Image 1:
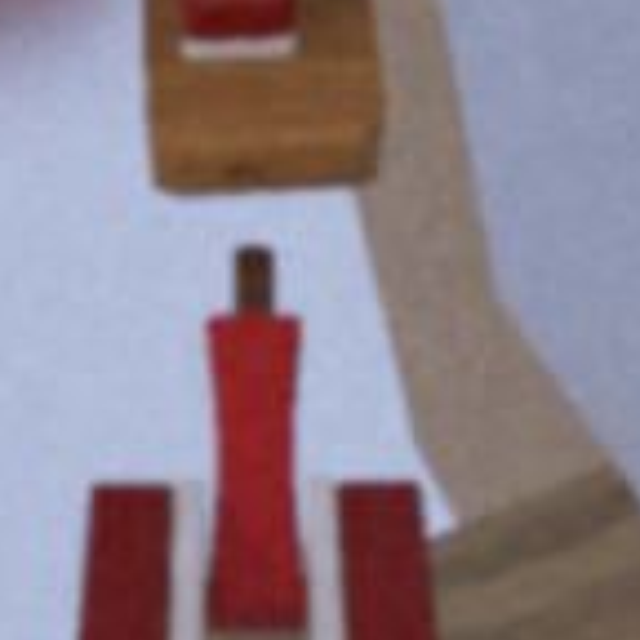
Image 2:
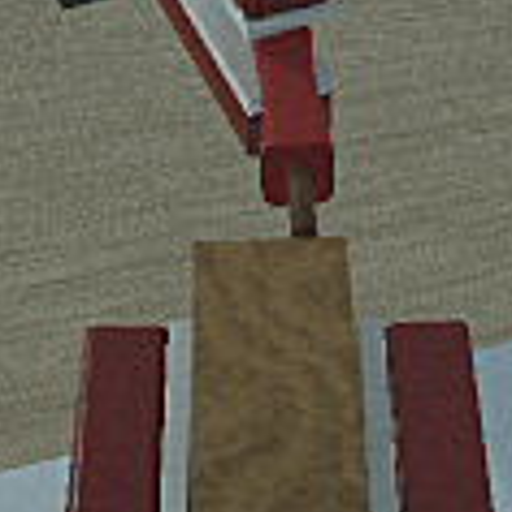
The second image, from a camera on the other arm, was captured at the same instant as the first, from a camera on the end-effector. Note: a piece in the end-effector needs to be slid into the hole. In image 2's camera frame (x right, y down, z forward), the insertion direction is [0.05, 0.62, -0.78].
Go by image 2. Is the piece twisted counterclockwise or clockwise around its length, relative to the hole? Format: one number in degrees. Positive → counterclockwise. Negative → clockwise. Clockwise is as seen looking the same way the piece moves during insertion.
0.0
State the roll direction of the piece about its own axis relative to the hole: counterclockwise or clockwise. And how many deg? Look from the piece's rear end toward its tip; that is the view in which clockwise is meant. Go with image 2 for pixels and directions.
0.0 degrees
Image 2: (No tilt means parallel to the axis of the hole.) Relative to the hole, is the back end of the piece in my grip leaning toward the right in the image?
No
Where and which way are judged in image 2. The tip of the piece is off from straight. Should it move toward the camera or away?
toward
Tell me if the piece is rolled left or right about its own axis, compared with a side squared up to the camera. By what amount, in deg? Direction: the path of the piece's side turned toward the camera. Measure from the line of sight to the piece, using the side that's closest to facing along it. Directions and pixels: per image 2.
Hard to tell from this view: somewhere between 19.0 degrees left and 16.0 degrees right. I'd look again from closer, or from another side.
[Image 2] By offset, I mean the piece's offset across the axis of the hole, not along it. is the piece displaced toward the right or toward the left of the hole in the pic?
toward the right
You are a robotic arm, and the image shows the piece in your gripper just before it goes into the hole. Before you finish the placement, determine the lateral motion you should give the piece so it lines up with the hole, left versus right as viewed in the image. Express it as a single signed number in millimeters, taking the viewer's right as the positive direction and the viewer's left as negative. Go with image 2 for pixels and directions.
-3.2 mm
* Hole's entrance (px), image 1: x=248, y=173
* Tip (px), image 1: x=253, y=251
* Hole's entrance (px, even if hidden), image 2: x=270, y=288
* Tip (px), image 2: x=305, y=239
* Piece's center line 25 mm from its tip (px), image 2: x=283, y=52
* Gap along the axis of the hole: 5.9 mm
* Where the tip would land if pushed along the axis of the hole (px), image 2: x=308, y=288
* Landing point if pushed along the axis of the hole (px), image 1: x=249, y=192
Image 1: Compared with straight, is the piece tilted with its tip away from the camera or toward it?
It's tilted with its tip away from the camera.
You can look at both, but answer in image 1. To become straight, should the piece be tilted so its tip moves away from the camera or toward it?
It should be tilted so its tip moves toward the camera.
